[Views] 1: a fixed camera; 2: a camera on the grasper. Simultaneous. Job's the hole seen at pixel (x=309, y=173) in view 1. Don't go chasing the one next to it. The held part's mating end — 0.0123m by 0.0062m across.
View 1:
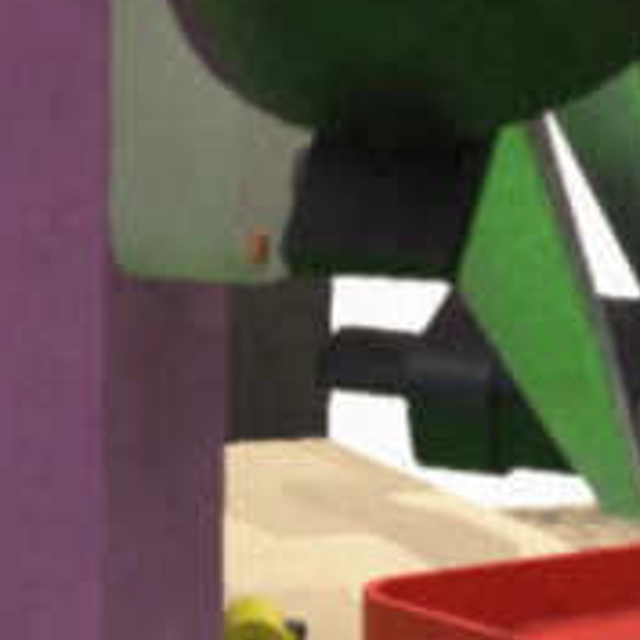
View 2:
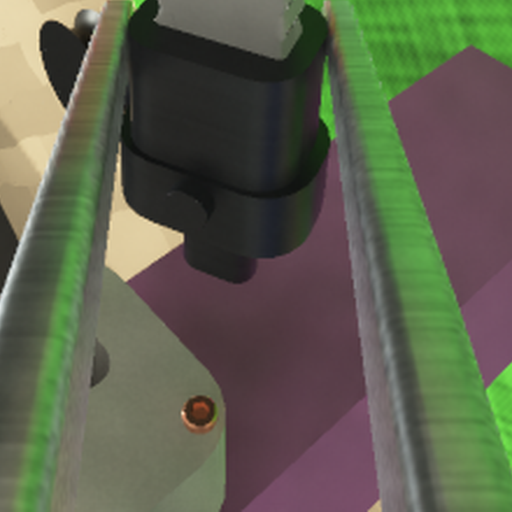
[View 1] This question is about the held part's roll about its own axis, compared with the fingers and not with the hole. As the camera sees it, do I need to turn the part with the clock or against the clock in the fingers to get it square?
against
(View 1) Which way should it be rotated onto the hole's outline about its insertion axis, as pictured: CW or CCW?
CW
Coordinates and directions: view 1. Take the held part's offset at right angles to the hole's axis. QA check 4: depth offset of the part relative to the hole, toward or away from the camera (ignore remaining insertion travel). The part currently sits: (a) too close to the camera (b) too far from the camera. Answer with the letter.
a
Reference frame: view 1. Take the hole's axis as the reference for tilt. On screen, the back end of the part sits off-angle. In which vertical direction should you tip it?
Up
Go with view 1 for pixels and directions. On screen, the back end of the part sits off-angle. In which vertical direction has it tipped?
Down
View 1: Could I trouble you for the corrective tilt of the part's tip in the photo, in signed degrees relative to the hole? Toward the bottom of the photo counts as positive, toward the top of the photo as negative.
+2°
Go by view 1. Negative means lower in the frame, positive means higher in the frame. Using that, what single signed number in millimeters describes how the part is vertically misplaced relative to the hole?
-25.2 mm
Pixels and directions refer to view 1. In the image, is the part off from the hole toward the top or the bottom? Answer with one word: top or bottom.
bottom
